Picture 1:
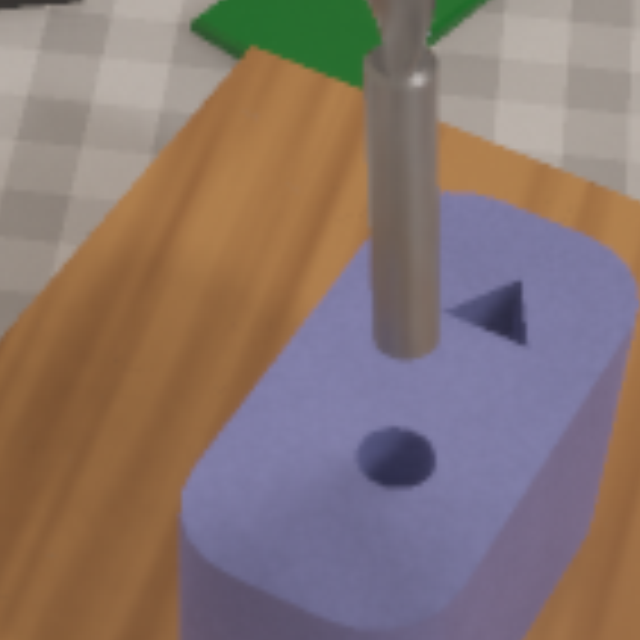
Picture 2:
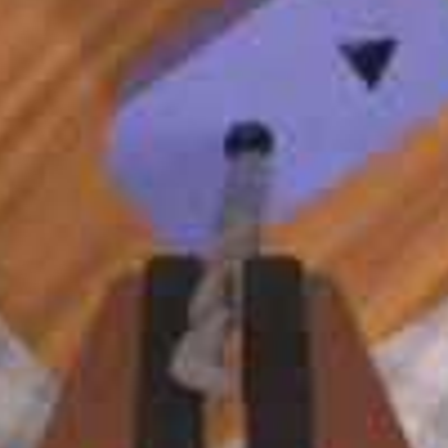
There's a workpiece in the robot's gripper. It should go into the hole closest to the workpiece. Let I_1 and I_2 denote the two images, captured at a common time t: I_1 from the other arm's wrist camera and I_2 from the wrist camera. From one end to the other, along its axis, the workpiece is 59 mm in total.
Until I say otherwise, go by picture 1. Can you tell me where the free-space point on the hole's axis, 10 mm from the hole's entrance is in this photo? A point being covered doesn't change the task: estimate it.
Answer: [406, 370]
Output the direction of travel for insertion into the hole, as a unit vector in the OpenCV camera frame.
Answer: [-0.05, 0.61, 0.79]
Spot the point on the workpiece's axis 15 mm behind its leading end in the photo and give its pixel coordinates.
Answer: [403, 188]
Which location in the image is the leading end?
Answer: [406, 340]
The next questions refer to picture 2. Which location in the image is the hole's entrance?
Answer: [248, 144]
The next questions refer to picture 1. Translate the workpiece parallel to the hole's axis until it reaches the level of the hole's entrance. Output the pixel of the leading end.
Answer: [393, 452]
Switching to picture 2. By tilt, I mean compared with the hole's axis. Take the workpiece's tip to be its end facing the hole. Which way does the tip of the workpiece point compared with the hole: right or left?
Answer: Right
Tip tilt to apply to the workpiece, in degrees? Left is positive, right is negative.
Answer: +4°
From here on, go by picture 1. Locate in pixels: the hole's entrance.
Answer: [396, 457]
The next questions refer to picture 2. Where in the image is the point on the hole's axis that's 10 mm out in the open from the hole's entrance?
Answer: [250, 168]
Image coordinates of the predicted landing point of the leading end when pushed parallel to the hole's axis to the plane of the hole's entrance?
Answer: [248, 140]
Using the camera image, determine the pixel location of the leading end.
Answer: [250, 171]
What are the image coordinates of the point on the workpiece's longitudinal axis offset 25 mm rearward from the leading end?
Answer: [236, 235]
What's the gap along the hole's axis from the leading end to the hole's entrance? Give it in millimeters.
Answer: 12.7 mm
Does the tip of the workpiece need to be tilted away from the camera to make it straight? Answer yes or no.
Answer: no
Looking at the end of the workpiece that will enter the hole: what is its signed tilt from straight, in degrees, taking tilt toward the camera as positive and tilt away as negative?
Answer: -4°
